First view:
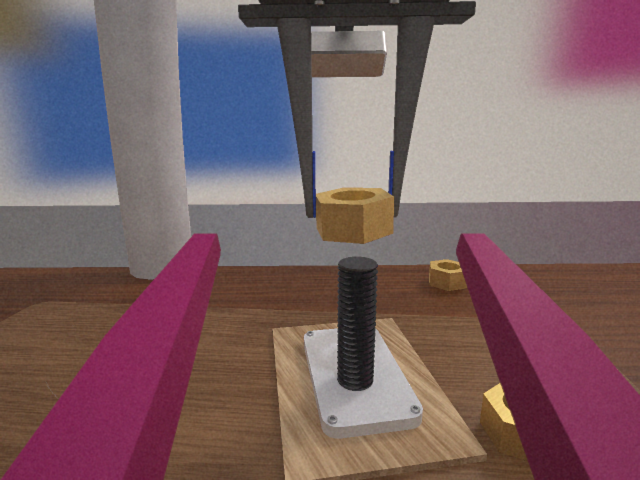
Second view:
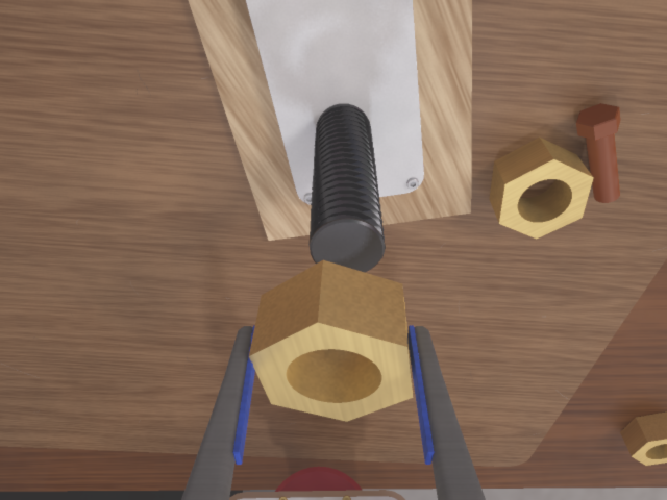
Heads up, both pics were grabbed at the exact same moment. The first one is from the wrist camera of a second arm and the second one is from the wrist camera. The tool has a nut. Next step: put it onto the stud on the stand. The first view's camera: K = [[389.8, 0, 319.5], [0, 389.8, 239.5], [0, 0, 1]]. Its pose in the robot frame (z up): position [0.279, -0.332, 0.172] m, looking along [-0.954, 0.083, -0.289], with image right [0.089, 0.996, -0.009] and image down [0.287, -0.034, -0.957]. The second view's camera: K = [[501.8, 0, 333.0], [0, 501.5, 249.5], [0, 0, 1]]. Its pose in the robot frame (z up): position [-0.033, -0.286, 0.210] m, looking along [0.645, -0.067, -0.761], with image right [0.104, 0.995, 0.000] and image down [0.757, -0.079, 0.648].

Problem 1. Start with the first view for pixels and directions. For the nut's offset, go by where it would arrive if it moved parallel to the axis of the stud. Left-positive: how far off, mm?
2.6 mm
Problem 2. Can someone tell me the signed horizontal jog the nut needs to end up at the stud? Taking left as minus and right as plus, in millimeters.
+2.6 mm
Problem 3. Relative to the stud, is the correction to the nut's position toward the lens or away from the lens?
Away from the lens
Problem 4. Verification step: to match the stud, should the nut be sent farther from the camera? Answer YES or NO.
YES
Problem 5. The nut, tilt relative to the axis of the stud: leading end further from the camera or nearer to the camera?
further
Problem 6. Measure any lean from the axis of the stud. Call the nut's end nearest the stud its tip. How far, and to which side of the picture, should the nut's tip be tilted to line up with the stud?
2° to the left
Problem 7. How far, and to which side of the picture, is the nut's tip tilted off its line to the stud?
2° to the right
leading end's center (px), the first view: [353, 231]
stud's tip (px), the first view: [357, 262]
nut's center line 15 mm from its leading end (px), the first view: [353, 204]
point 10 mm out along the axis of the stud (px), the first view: [358, 246]
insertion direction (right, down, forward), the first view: [0.01, 0.96, 0.29]
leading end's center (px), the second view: [337, 315]
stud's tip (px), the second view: [347, 250]
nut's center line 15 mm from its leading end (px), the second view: [334, 359]
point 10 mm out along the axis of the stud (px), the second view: [347, 272]
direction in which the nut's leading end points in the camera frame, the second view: [0.05, -0.68, 0.73]
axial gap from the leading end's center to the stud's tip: 20.9 mm
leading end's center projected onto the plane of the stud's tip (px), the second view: [336, 265]
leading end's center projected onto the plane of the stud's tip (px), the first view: [353, 266]
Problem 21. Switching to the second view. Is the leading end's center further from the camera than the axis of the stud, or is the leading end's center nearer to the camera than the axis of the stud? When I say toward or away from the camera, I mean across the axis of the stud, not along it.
further
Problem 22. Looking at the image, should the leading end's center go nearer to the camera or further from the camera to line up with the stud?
nearer
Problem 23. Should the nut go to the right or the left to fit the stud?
It should go to the right.
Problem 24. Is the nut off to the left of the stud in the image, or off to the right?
It's off to the left.
